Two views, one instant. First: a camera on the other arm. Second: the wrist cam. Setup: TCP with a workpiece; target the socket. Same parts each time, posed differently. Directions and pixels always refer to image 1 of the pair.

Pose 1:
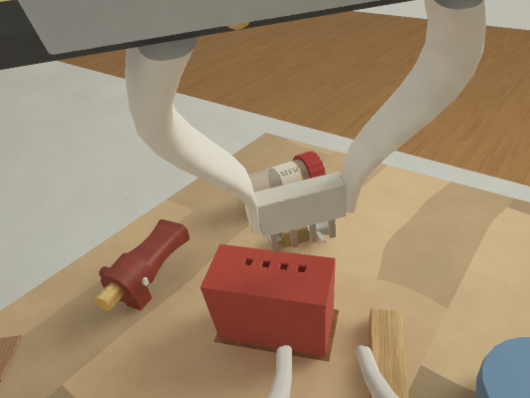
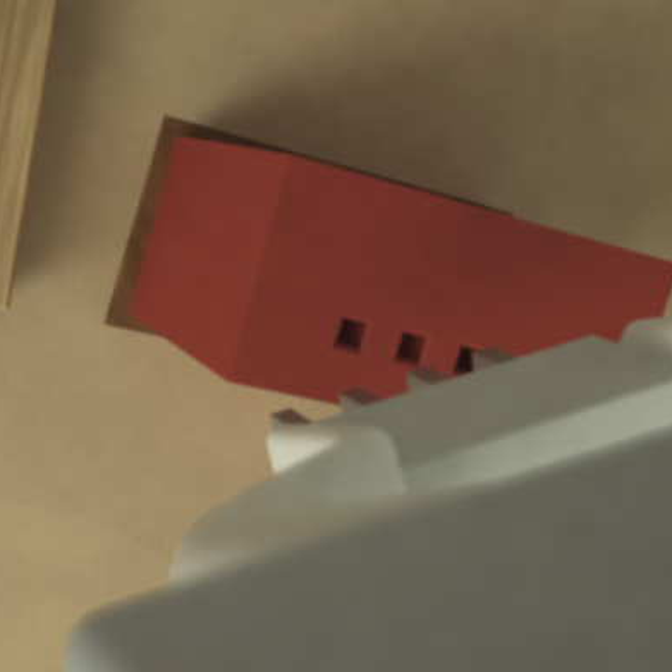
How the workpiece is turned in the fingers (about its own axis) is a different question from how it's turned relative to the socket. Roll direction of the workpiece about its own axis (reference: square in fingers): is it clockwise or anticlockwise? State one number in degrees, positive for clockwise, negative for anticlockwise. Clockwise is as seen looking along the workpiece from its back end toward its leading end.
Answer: 0

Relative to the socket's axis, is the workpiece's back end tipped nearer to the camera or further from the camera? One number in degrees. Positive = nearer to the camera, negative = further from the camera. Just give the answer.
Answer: -1
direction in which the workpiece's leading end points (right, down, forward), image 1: [0.11, 0.64, 0.76]
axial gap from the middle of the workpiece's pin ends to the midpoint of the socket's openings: 12 mm

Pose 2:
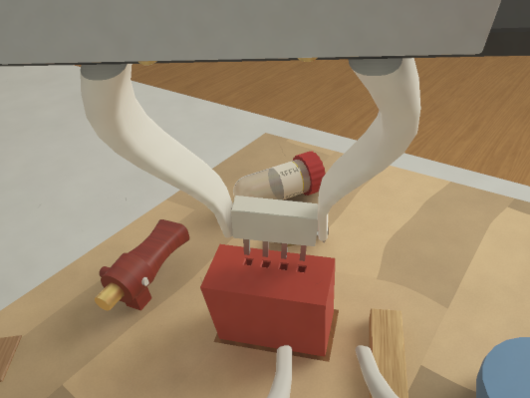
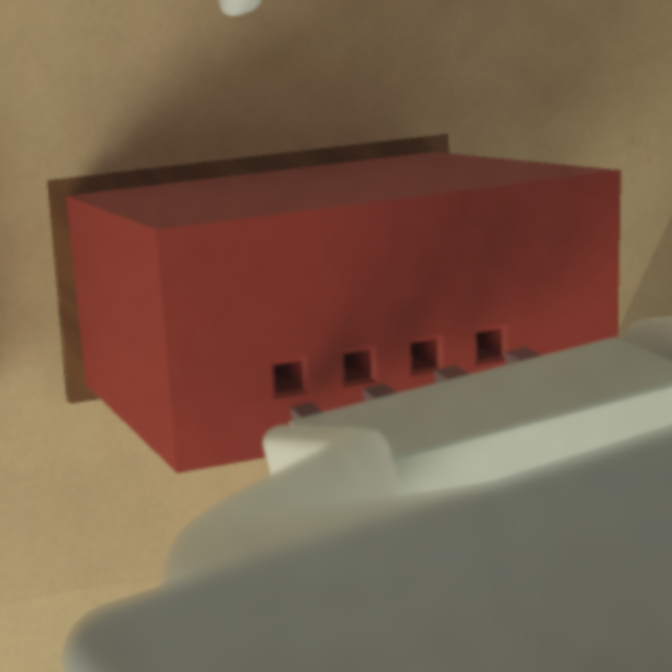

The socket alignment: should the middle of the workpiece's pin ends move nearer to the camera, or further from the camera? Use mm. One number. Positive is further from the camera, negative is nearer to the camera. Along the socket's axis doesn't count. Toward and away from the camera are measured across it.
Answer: -2

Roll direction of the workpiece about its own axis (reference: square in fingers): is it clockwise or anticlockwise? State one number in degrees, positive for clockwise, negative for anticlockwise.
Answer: 0

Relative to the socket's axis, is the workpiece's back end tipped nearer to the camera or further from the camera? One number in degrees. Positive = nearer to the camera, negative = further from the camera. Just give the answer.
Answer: 1
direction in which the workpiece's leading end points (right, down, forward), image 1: [-0.04, 0.63, 0.78]
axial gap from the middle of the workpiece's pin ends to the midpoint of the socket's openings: 4 mm

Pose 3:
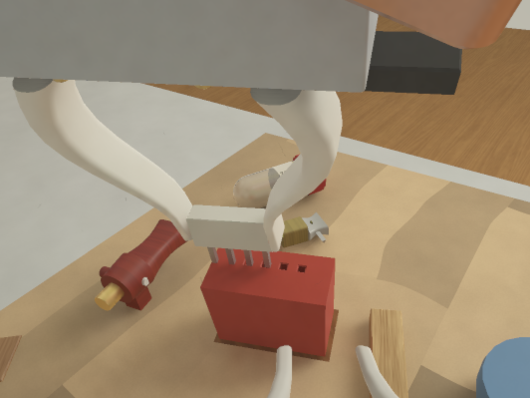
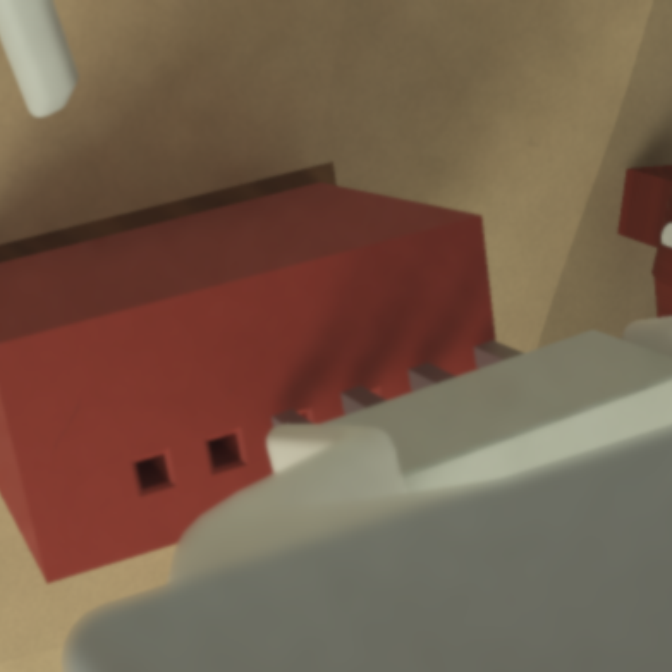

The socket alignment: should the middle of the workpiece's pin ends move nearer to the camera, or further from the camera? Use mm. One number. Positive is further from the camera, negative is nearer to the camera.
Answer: -4

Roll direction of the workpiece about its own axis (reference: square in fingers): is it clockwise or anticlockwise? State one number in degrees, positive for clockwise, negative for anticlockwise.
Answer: -2

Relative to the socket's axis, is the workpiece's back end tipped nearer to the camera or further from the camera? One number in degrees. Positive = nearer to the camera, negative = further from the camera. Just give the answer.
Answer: -3
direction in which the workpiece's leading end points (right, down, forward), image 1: [0.08, 0.66, 0.74]
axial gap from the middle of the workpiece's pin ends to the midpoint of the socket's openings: 1 mm

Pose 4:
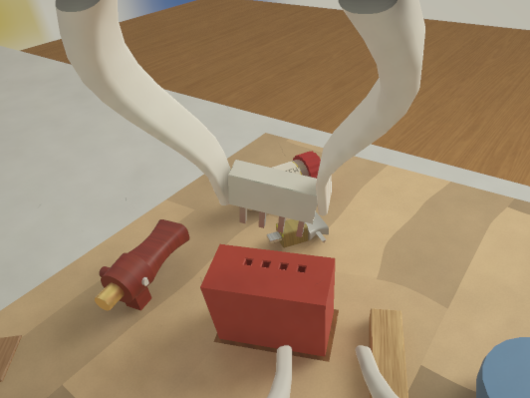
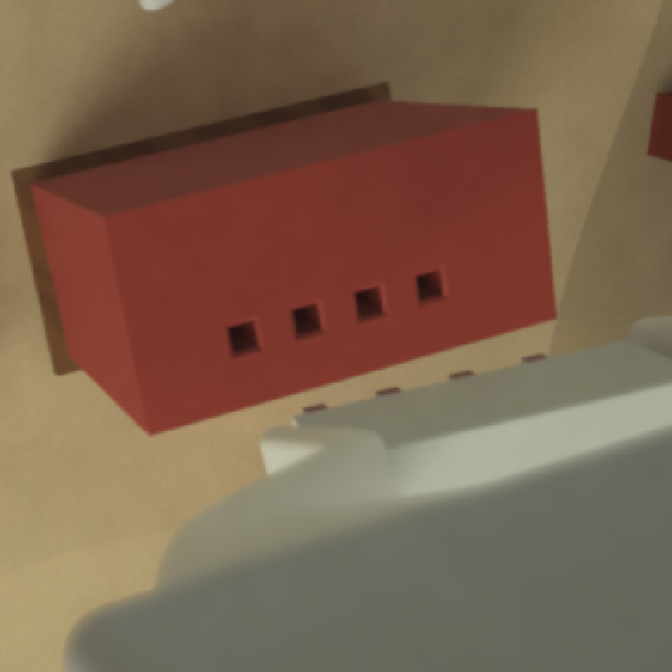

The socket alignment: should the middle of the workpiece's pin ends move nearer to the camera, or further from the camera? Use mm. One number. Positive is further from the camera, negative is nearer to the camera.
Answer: -6

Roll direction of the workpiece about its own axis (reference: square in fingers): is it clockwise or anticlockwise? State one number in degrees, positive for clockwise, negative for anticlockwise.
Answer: 0

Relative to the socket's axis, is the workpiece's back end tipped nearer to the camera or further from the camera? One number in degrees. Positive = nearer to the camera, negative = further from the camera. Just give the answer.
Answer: 7
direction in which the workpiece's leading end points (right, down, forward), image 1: [-0.10, 0.55, 0.83]
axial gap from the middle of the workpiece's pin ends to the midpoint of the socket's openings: 16 mm

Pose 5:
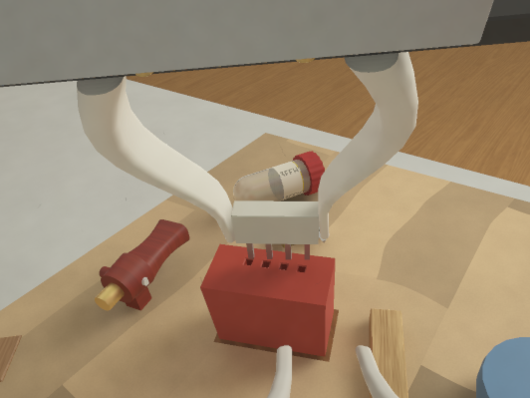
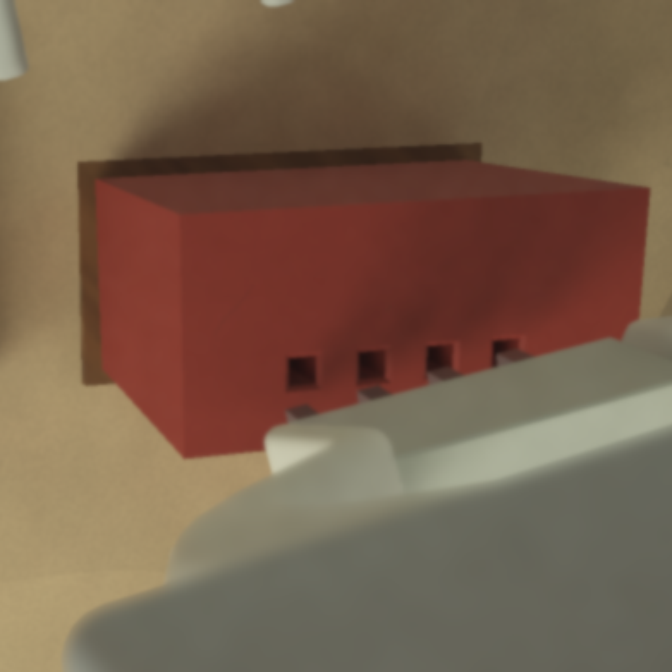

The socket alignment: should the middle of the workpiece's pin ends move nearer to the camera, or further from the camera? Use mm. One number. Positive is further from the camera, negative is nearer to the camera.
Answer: -1

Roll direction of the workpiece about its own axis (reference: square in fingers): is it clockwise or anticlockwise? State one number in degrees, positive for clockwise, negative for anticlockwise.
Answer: 0

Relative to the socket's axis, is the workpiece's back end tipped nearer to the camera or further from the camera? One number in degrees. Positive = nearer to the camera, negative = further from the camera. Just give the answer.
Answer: 1
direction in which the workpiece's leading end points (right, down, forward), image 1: [0.03, 0.63, 0.78]
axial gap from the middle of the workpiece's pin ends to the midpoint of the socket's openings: 3 mm

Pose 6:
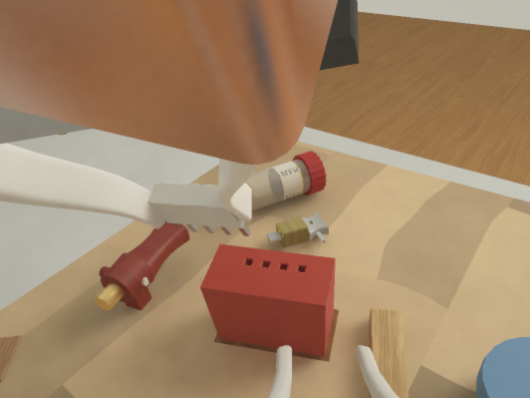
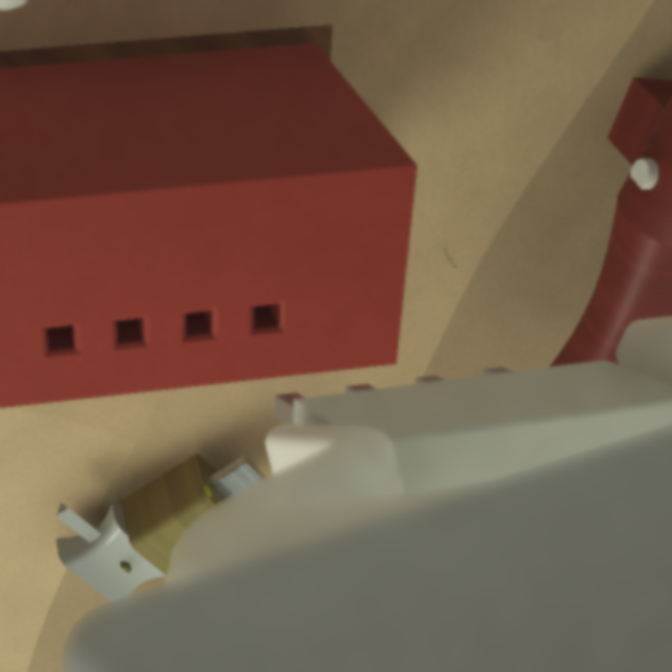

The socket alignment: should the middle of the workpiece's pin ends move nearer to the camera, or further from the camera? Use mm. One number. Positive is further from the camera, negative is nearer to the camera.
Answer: -10

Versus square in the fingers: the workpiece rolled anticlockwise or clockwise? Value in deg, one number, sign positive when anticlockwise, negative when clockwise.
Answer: -9

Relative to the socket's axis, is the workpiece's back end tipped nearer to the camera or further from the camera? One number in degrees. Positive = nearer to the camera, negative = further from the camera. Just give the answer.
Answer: 13
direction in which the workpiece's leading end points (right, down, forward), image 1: [0.27, 0.37, 0.89]
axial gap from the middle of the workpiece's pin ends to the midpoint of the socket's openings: 16 mm
